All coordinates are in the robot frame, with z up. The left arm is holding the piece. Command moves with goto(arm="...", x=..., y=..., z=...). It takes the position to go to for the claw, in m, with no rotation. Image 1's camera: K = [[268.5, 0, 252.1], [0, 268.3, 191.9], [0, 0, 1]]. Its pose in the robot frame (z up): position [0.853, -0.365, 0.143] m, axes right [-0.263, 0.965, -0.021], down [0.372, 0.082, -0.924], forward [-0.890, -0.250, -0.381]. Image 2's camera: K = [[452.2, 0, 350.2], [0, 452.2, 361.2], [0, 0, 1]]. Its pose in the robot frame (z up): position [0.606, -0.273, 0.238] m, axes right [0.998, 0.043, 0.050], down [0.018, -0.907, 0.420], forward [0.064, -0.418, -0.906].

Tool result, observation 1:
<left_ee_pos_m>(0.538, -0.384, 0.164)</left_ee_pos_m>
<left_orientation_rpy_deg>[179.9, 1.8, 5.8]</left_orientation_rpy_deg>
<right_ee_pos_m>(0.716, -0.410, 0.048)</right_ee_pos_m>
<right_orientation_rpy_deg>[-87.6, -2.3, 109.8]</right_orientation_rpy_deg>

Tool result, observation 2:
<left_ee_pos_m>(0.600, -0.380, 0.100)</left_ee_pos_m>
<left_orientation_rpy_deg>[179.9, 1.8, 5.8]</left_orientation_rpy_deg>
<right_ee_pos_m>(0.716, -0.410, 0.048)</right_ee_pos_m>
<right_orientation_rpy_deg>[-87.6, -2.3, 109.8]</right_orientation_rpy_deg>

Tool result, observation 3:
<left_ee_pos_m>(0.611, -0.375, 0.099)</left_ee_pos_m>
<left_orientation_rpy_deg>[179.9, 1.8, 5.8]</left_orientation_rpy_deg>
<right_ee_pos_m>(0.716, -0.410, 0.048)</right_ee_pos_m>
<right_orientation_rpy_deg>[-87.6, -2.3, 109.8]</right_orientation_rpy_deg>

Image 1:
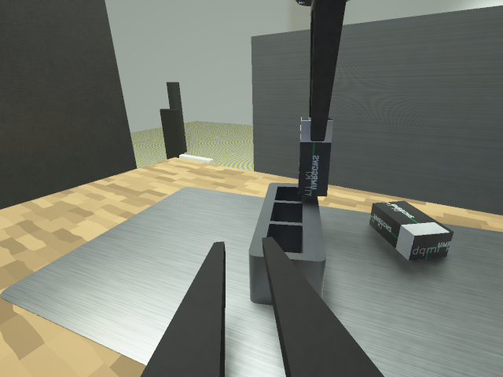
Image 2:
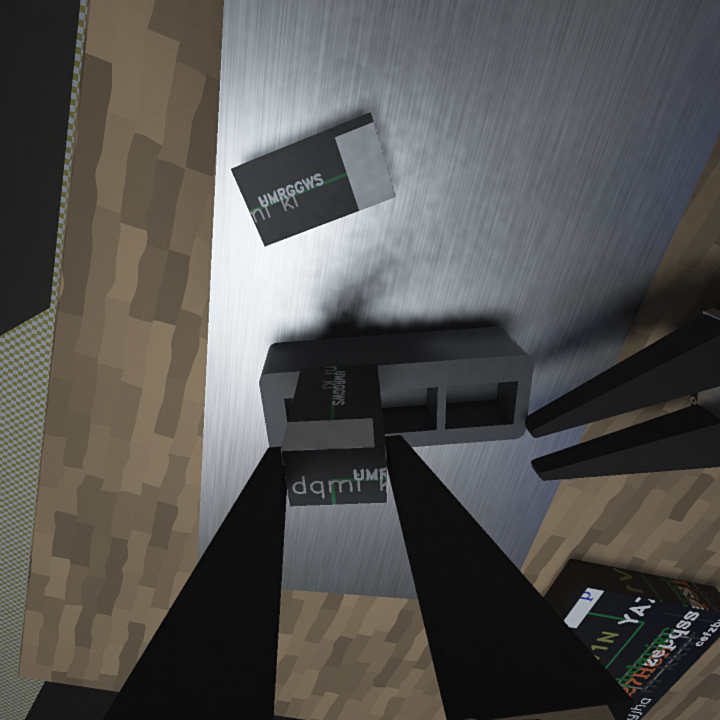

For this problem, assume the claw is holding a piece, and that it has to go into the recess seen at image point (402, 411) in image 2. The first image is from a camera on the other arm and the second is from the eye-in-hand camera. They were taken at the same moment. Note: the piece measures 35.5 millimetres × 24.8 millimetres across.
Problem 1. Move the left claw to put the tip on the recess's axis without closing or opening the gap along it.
goto(arm="left", x=0.643, y=-0.393, z=0.099)
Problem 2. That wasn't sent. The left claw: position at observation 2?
(0.600, -0.380, 0.100)
